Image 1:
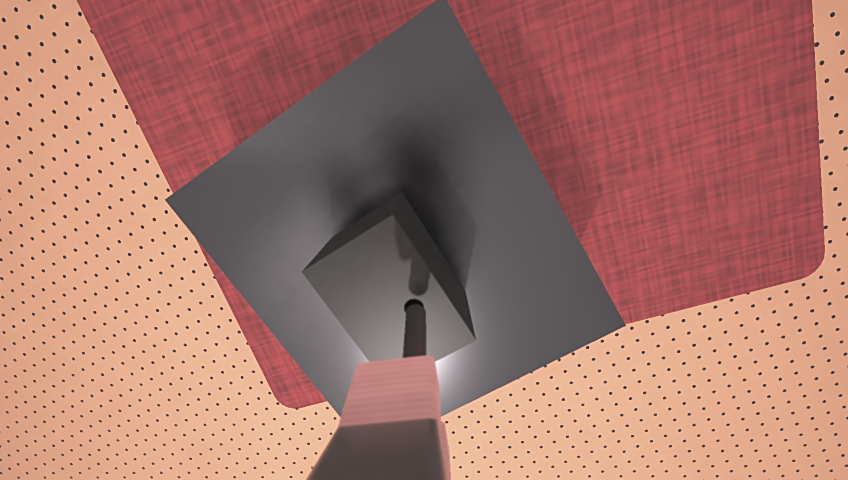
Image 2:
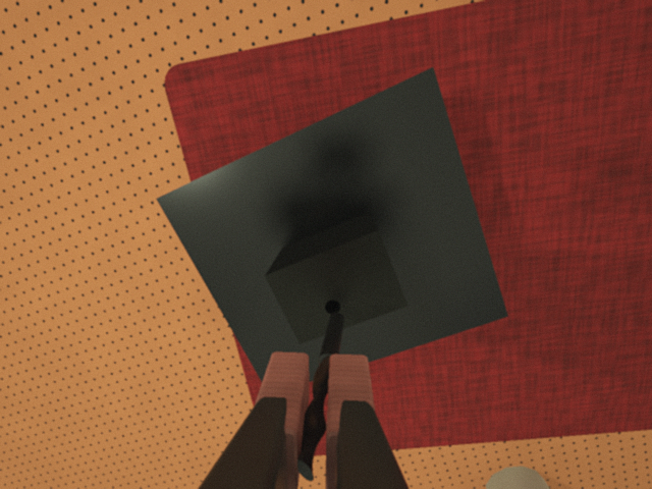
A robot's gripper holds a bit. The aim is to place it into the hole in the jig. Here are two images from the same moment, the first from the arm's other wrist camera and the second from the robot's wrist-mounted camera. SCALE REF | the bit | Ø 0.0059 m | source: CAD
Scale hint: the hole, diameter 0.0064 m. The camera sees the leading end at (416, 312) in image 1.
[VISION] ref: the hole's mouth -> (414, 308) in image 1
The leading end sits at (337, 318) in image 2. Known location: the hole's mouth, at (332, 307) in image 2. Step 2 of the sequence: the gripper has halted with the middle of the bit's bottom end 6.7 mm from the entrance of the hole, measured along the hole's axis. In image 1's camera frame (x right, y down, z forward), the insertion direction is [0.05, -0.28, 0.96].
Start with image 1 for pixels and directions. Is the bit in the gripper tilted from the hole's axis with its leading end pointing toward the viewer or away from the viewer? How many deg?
toward, 6°

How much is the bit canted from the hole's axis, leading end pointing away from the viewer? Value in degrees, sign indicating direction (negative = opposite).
-6

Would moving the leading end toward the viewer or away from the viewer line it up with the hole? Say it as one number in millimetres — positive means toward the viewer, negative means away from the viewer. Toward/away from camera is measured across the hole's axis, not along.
-2.1

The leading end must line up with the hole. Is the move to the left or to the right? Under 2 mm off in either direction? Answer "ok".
ok
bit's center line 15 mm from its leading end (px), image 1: (414, 343)
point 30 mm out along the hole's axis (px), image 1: (409, 364)
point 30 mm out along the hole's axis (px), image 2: (330, 352)
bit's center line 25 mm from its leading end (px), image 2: (328, 359)
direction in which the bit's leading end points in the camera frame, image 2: [0.15, -0.28, 0.95]
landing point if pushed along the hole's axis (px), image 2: (337, 310)
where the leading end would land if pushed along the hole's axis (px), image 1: (416, 302)

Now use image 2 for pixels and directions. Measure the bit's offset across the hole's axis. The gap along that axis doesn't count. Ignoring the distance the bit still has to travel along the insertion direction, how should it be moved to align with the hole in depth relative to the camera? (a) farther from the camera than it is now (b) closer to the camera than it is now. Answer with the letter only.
b

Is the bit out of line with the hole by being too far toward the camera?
No
